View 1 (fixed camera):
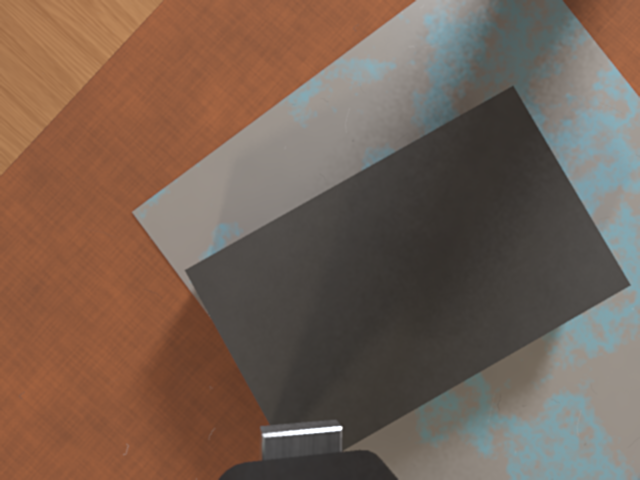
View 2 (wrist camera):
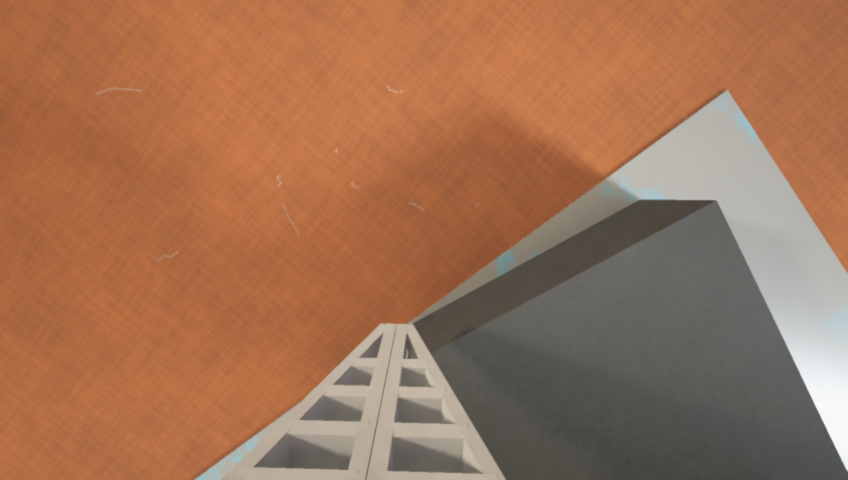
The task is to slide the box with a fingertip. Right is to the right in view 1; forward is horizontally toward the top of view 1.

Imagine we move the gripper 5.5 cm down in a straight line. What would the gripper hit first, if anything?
The box
